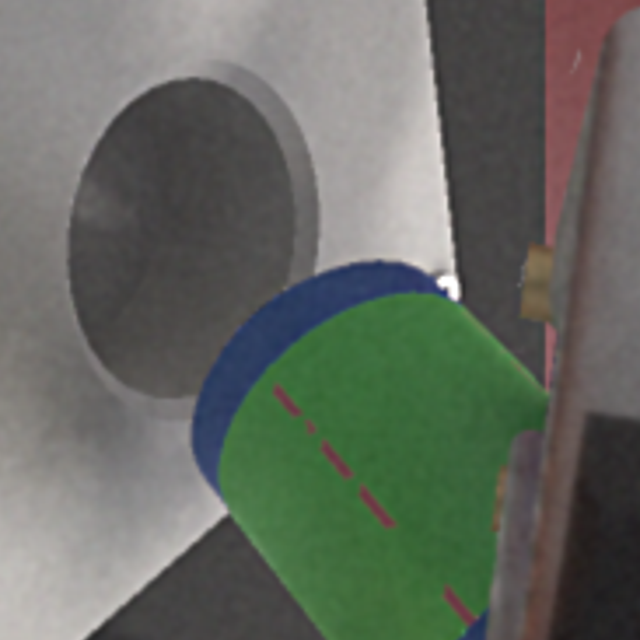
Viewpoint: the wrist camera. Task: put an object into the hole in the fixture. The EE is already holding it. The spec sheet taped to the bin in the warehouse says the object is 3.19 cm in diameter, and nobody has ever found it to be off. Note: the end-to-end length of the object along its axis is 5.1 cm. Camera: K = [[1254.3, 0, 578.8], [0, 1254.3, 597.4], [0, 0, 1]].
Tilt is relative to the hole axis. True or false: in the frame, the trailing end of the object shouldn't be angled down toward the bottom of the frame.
True

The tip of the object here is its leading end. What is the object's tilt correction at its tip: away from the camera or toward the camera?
The tip needs 9° toward the camera.

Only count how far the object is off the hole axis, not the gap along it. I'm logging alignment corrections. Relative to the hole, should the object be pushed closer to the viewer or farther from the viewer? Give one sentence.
It should be pushed closer to the viewer.

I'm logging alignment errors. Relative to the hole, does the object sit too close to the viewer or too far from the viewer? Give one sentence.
It sits too far from the viewer.

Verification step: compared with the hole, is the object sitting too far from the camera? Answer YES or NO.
YES

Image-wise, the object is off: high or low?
Low

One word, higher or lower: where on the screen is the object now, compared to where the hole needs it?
lower
